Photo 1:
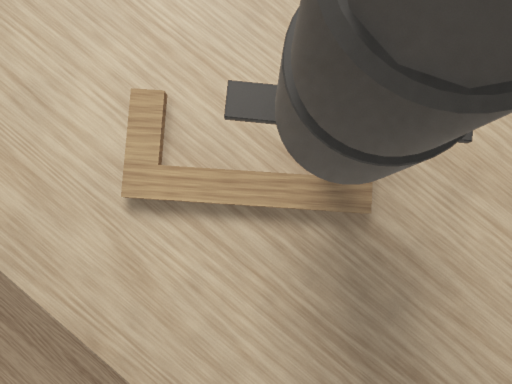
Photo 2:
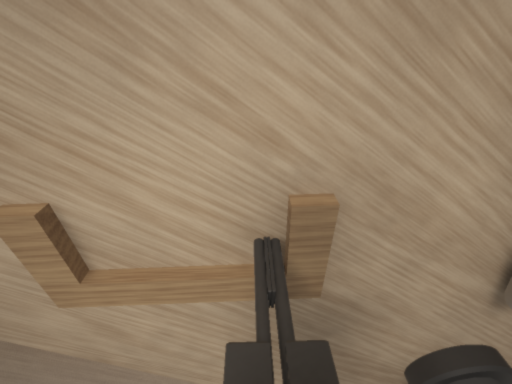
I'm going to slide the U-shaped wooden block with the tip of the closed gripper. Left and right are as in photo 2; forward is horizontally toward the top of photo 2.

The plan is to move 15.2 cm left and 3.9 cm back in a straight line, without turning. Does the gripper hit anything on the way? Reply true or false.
true
